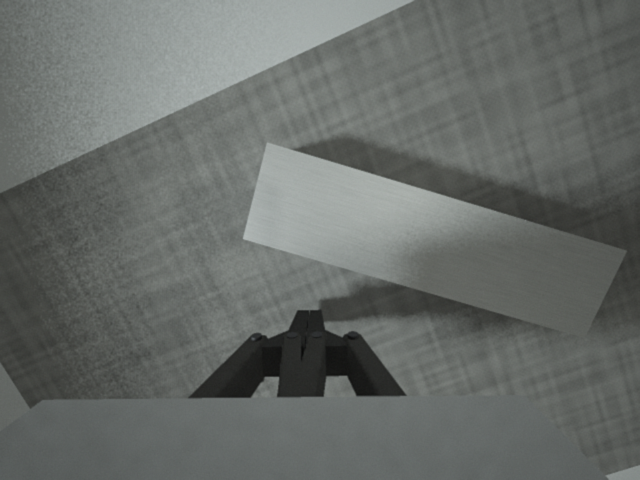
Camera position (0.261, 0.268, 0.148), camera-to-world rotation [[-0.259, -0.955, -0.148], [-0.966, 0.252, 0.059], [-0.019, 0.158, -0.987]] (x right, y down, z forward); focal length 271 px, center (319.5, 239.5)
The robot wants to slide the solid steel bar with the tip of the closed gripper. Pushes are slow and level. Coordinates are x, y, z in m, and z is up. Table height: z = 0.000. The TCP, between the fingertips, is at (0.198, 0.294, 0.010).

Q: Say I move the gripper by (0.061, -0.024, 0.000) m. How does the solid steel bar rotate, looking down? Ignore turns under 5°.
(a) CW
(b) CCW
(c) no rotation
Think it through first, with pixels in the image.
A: The push goes from (309, 321) to (323, 199).
In the image, it goes mostly up.
The center of mass is at (421, 239).
The push's line passes left of the center of mass.
Pushing up, left of the center of mass, turns it clockwise.
Answer: a
